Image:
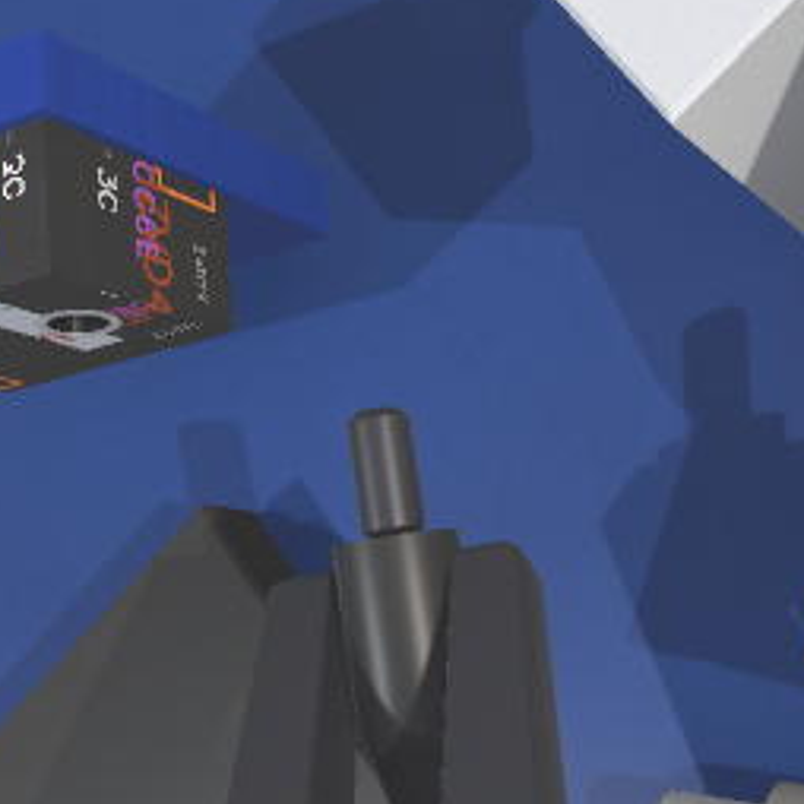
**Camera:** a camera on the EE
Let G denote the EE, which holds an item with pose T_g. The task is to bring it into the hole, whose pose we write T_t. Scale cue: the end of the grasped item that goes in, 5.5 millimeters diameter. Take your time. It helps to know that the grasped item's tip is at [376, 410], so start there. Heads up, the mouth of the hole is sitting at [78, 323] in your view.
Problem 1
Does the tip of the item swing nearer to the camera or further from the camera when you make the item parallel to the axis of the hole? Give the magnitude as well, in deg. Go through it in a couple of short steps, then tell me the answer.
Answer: If it were straight, the item would be seen about 76° from end-on
It's seen about 82° from end-on
Its tail end leans 82 - 76 = 6° further from the camera, so its tip points nearer to the camera
Answer: Further, 6 degrees
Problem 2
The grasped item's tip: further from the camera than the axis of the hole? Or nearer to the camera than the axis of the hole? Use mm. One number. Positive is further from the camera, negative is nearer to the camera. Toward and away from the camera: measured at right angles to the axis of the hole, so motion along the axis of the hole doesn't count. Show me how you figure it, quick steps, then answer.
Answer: Tip at [376, 410], hole at [78, 323]
Gap along the axis ≈ 15.5 mm
Pushed straight in, it lands at [362, 239]
Its miss has a component of 72.2 px nearer to the camera
Scale that way ≈ 3.55 px/mm
Offset = 72.2 / 3.55 = 20.3 mm
Answer: -20.3
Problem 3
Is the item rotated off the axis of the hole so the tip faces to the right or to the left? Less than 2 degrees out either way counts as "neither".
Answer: Left
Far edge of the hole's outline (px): [81, 332]
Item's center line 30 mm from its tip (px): [427, 763]
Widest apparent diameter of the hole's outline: 64 px
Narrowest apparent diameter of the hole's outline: 19 px
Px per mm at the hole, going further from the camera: 3.3
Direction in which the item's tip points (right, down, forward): [-0.15, -0.98, 0.09]
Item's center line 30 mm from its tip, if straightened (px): [406, 767]
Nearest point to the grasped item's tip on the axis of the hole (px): [85, 479]
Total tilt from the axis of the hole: 7 degrees
